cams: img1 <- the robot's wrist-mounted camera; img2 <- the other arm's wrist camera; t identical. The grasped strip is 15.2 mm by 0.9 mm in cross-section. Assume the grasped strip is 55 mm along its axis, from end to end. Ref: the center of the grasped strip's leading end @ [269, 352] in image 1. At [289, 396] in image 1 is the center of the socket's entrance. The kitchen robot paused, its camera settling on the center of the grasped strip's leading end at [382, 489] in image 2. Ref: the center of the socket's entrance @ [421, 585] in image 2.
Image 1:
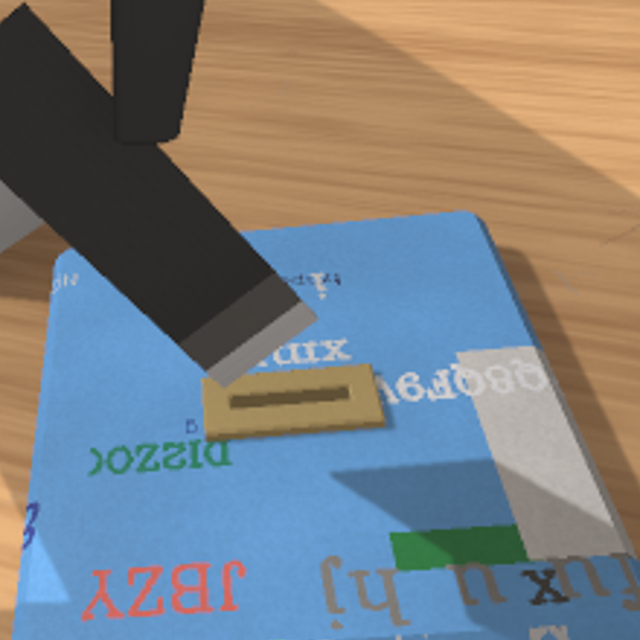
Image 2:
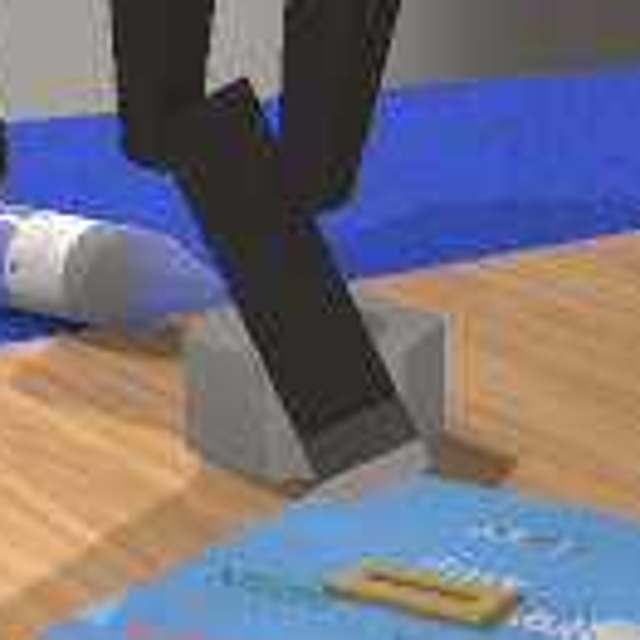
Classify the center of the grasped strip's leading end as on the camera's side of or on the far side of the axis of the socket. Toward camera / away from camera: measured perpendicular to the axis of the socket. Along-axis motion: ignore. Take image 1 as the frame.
camera's side

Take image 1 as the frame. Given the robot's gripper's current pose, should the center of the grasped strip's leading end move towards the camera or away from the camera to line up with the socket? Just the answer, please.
away

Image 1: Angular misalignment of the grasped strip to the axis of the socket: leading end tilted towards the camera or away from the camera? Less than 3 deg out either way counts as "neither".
neither

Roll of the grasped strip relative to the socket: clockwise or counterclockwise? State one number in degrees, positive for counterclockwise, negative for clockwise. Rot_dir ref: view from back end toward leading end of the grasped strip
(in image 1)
+13

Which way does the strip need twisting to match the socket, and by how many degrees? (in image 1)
Clockwise, 13°

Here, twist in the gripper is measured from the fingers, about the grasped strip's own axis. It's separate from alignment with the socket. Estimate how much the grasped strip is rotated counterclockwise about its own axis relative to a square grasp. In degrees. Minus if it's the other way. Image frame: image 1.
+13

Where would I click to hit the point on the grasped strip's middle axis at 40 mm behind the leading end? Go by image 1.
[65, 148]

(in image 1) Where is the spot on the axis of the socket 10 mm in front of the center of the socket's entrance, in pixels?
[287, 346]

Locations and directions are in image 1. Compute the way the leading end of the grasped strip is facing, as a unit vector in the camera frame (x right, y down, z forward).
[0.61, 0.65, 0.45]

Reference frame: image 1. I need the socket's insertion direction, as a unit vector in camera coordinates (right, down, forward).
[0.12, 0.81, 0.57]

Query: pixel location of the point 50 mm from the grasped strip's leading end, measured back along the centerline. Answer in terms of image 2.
[215, 137]

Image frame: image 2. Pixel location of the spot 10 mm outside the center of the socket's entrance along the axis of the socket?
[421, 514]

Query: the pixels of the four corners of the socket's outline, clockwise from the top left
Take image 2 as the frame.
[364, 576], [374, 570], [479, 595], [470, 601]

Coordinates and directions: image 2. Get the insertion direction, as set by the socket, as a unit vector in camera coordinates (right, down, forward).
[-0.04, 0.97, 0.24]

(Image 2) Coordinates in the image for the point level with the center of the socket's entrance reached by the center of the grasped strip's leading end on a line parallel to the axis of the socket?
[383, 595]

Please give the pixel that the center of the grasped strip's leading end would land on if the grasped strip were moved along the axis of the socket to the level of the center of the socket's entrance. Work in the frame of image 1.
[275, 426]
